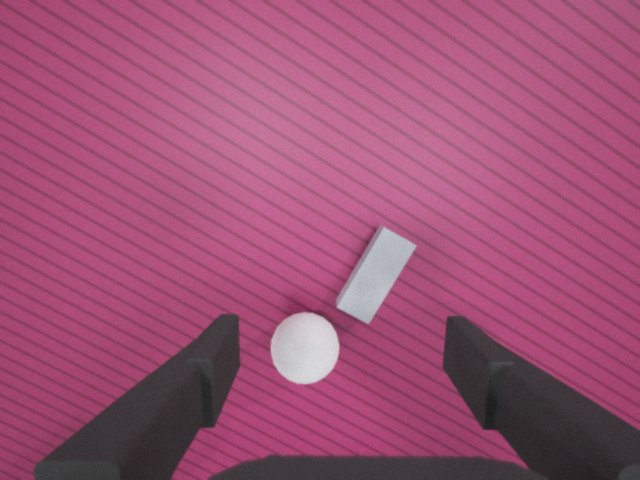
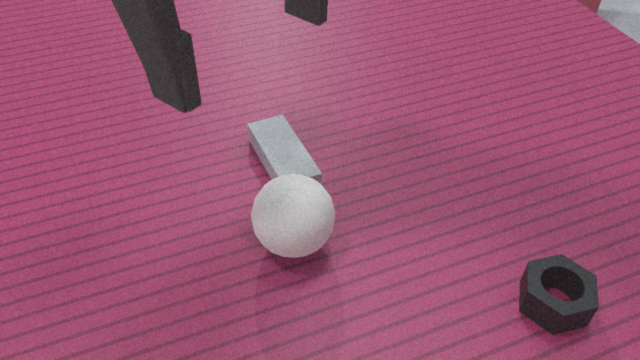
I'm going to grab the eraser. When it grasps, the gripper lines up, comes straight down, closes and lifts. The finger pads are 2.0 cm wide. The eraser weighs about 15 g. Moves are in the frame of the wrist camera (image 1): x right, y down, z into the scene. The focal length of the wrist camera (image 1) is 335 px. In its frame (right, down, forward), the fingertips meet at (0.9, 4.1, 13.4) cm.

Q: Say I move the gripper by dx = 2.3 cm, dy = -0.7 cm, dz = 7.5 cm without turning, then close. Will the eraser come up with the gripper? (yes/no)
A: no
